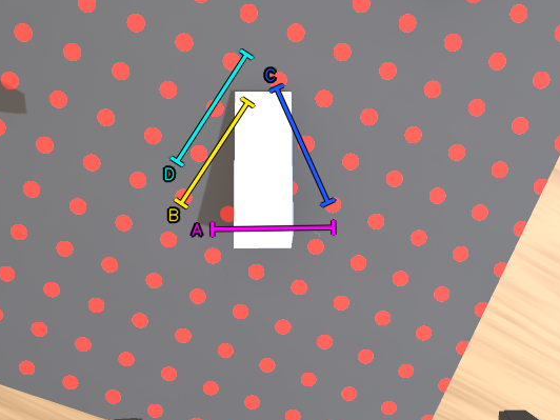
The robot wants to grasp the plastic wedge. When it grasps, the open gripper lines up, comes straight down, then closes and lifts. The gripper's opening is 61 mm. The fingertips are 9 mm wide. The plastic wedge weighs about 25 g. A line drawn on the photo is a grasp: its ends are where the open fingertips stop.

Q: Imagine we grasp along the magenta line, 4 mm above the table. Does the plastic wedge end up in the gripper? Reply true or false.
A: true
